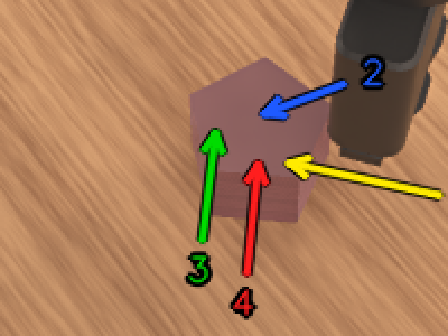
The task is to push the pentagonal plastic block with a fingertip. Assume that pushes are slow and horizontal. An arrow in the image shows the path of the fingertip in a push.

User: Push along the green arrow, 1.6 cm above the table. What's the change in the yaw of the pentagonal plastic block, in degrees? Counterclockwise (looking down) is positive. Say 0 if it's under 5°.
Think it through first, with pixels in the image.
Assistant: The push goes from [202, 239] to [215, 132].
In the image, it goes mostly up.
The center of mass is at [258, 144].
The push's line passes left of the center of mass.
Pushing up, left of the center of mass, turns it clockwise.
Answer: -50
